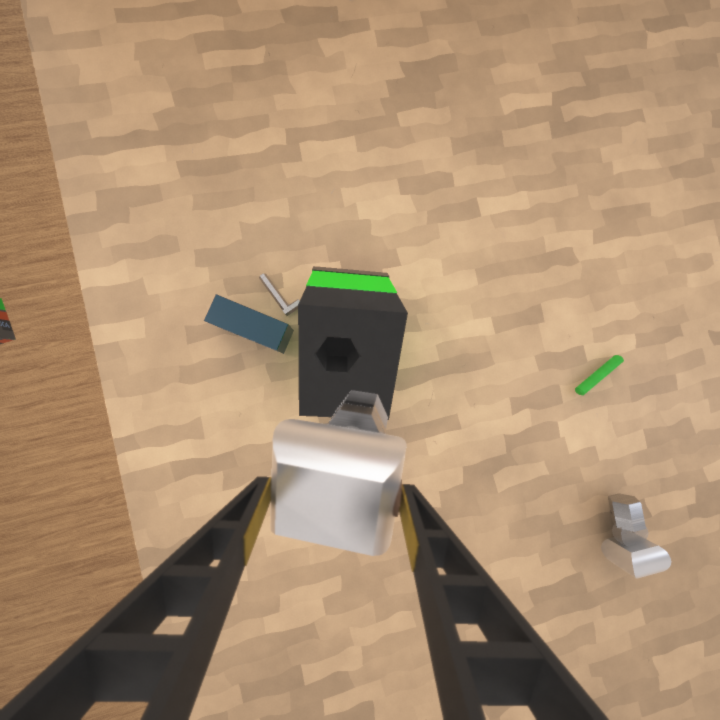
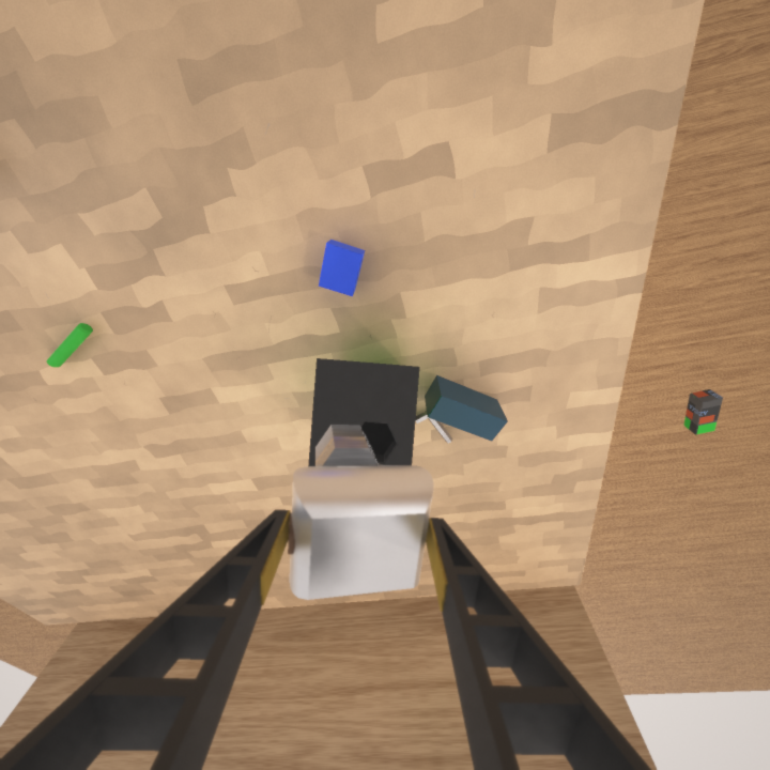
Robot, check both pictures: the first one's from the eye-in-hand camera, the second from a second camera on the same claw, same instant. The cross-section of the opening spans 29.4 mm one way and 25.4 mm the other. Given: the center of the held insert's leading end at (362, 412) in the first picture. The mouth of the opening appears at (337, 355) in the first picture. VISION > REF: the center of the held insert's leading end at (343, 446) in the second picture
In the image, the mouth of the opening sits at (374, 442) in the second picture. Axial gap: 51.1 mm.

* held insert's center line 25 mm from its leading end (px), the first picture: (353, 434)
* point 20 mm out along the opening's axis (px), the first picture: (337, 370)
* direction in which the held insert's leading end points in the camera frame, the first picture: [0.15, -0.24, 0.96]
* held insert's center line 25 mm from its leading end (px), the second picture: (349, 471)
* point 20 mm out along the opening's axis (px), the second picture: (373, 448)
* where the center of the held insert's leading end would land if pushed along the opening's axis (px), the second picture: (353, 431)
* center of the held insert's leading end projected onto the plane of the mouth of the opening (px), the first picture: (358, 365)
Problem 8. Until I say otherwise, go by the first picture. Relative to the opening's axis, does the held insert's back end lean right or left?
left
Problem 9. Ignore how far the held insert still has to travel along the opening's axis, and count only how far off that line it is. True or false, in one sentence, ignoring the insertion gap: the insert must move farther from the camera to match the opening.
False, it must not move farther from the camera.
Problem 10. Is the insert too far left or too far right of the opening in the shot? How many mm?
Right, 14 mm
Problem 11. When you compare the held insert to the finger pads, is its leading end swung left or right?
right
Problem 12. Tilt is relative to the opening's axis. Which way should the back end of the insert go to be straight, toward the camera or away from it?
Away from the camera, by 15°.
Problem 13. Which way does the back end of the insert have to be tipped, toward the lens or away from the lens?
Away from the lens
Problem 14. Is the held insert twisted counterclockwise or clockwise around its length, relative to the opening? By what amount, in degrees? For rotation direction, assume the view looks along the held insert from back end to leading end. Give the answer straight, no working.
0 degrees
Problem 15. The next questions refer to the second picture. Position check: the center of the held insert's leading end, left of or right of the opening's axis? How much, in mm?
14 mm left
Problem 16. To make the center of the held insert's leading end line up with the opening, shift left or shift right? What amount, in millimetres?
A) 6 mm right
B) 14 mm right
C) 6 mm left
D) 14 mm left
B
